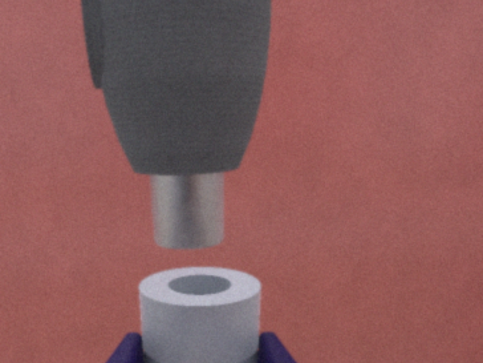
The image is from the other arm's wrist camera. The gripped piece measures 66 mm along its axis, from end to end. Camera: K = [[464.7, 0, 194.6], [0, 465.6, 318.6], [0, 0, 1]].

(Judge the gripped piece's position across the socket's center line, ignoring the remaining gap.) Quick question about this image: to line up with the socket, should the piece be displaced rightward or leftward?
It should be displaced rightward.
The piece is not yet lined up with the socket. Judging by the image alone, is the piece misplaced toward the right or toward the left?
Toward the left
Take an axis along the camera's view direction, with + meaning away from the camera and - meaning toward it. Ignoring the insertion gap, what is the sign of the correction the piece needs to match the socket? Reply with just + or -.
+
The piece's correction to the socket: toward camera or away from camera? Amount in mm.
Away from camera, 9.4 mm.
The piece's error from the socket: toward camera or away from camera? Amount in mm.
Toward camera, 9.4 mm.
